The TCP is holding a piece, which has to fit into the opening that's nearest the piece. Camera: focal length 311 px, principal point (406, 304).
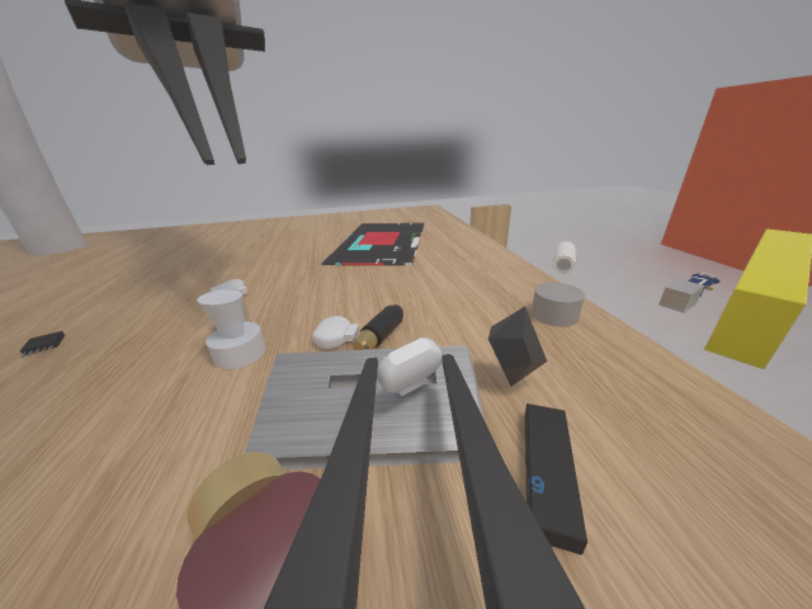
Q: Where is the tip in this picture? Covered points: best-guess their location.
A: (411, 385)
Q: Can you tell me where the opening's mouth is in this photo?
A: (420, 378)
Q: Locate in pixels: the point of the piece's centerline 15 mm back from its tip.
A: (410, 369)
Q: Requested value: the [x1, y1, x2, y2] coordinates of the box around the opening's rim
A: [404, 371, 436, 385]
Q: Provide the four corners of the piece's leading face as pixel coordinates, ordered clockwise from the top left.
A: (396, 387), (419, 375), (425, 383), (401, 396)
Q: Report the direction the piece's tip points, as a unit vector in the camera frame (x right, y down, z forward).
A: [0.03, 0.70, 0.71]
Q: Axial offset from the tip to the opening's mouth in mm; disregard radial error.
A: 2 mm
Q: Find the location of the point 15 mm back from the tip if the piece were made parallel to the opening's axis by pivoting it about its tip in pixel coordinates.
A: (410, 369)
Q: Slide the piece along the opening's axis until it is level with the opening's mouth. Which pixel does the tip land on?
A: (411, 388)
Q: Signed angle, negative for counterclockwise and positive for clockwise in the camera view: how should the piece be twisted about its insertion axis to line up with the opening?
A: 29°
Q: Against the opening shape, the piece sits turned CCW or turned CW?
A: CCW
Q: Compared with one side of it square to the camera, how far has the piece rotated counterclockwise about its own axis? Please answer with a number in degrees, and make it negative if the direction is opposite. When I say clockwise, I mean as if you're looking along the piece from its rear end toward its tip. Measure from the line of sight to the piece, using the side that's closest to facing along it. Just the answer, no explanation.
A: 29
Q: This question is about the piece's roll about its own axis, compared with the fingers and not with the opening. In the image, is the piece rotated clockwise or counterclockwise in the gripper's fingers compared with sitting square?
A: counterclockwise
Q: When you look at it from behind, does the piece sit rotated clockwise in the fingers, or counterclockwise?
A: counterclockwise
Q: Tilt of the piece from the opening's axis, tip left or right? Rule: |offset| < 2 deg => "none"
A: none
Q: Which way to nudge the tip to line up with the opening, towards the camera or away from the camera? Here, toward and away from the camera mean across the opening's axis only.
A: away
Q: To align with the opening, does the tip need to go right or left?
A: right
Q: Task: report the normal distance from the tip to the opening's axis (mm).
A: 8
